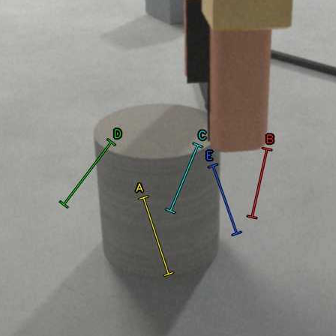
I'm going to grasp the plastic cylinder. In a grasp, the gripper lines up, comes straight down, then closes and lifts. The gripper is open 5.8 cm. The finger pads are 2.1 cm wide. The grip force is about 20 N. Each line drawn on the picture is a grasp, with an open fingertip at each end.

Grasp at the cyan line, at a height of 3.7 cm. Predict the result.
It's held firmly, and lifts cleanly.
